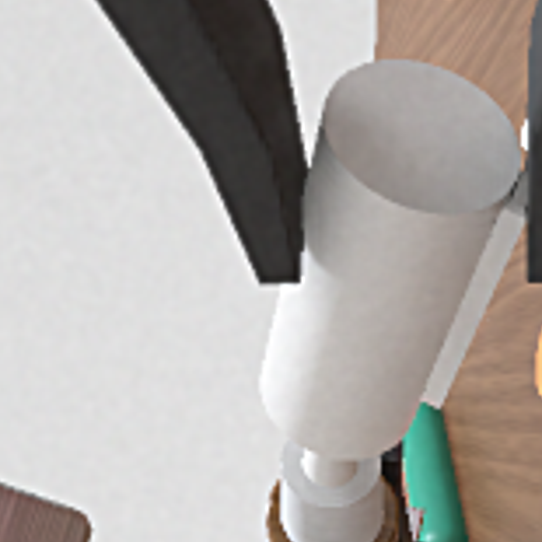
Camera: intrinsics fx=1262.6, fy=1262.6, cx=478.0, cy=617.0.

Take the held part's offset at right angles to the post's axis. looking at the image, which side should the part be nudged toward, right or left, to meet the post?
left

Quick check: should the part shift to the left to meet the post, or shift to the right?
It should shift to the left.

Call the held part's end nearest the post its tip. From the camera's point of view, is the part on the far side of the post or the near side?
The near side

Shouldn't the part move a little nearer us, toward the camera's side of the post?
No

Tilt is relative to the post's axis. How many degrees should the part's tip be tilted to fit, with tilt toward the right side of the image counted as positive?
11.6°

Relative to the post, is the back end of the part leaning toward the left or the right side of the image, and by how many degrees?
Toward the right side, 11.6 degrees

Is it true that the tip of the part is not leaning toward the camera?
No

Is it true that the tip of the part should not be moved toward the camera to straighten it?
Yes
